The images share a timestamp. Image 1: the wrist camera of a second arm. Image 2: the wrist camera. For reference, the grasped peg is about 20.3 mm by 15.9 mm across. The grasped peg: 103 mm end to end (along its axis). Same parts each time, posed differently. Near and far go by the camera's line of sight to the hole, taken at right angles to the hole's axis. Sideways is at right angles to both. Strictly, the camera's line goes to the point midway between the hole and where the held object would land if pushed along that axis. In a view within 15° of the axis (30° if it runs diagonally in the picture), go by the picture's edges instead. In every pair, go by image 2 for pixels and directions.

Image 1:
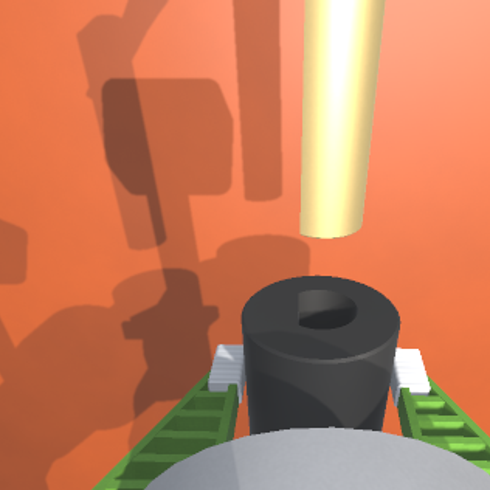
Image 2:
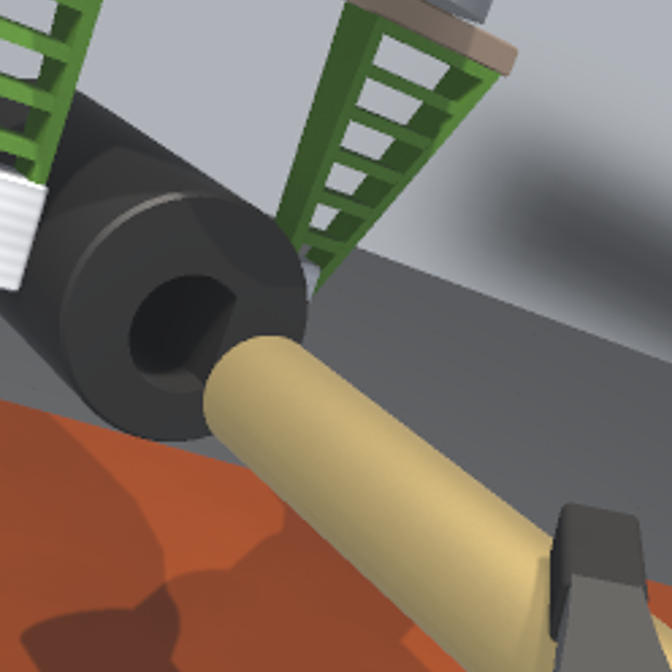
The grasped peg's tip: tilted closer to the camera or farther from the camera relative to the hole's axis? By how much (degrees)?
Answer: 0°

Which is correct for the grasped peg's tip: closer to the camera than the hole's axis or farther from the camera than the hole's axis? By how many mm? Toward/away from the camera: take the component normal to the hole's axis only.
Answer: 0.4 mm farther

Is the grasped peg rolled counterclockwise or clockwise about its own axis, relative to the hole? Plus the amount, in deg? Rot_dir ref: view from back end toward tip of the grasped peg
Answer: 0°

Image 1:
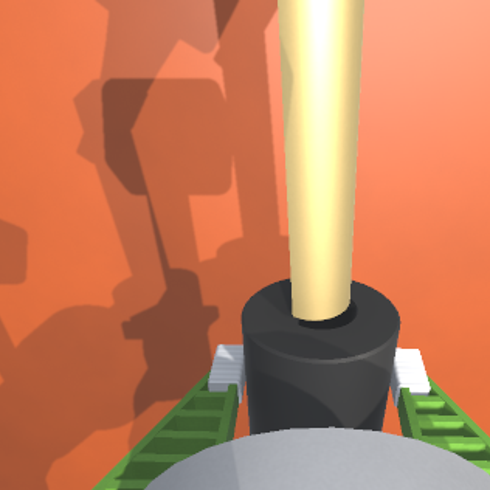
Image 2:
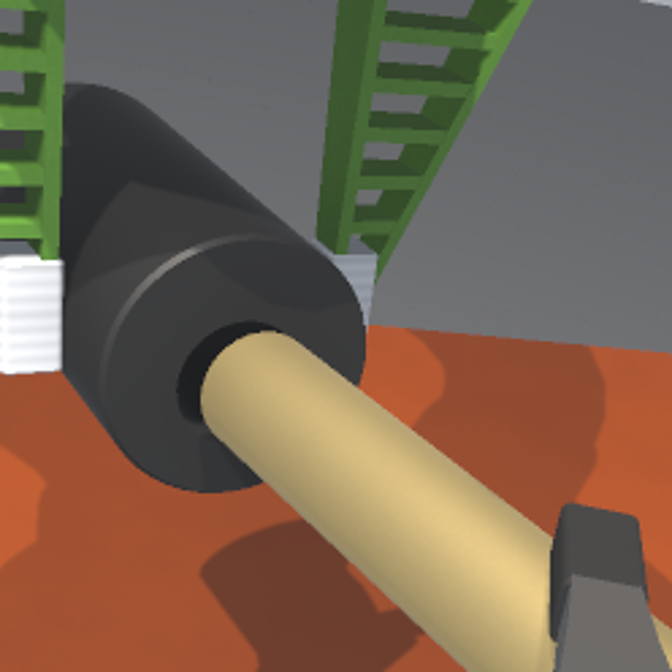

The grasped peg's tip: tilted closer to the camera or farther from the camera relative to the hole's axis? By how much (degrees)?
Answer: 1° farther

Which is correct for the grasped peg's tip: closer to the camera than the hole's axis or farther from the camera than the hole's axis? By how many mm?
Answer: 1.2 mm farther

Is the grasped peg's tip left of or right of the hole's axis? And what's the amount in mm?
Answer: 1.3 mm right

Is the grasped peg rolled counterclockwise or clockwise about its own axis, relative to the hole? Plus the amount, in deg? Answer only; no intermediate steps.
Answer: 3° clockwise

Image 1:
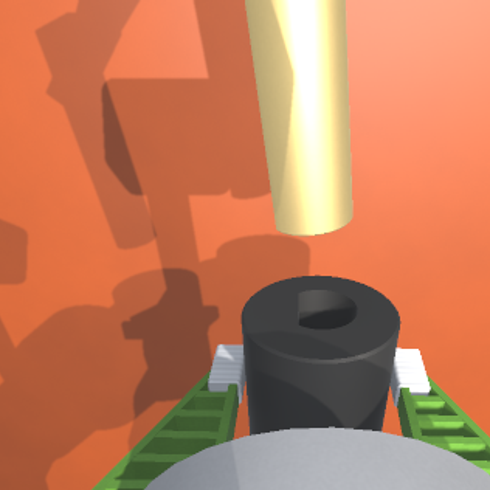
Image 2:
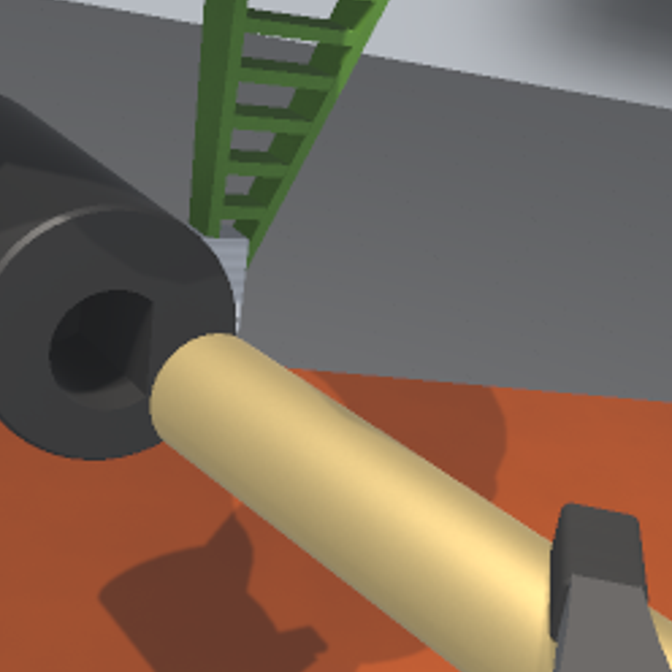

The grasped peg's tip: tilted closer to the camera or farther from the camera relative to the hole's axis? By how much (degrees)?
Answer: 5° closer

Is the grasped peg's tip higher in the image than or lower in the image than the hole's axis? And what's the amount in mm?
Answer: 5.3 mm higher

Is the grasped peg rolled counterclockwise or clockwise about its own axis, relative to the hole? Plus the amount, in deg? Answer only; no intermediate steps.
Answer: 24° clockwise

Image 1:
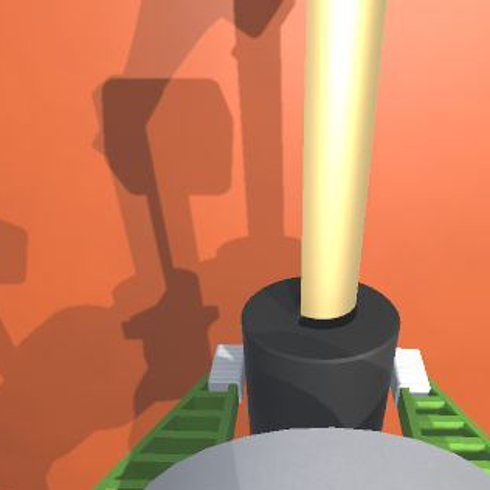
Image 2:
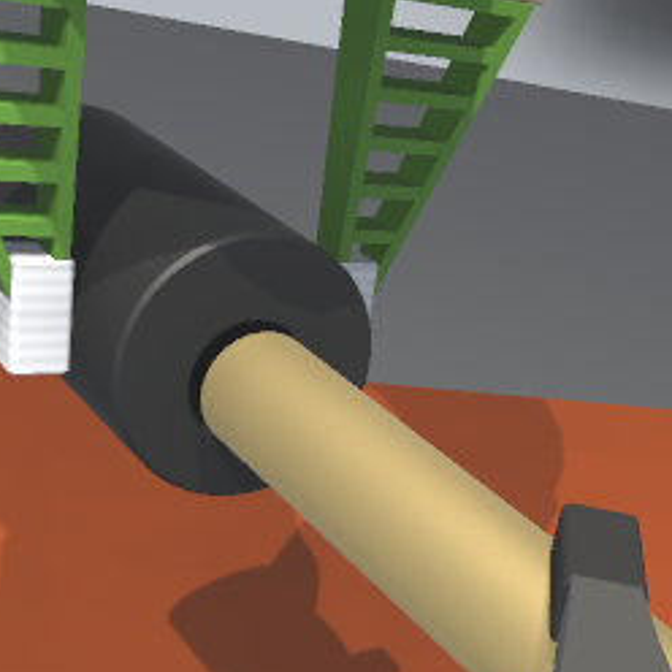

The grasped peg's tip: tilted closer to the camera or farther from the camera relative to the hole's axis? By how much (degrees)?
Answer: 0°

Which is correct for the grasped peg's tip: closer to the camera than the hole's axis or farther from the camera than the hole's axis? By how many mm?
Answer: 0.0 mm

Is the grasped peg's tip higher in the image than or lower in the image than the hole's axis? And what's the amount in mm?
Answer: 0.0 mm

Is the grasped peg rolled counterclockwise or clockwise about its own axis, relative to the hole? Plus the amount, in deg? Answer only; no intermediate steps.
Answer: 0°
